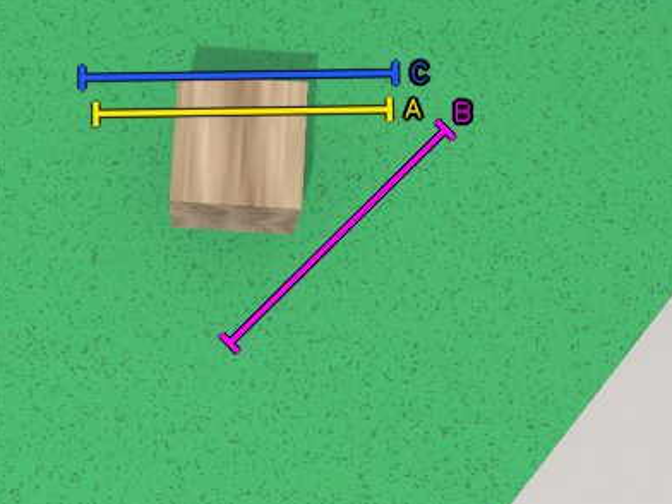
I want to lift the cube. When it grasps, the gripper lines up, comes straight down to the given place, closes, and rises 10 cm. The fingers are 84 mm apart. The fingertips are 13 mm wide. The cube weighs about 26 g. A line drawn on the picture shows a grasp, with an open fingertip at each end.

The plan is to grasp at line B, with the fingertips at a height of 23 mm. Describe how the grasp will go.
The fingers miss it, and close on air.
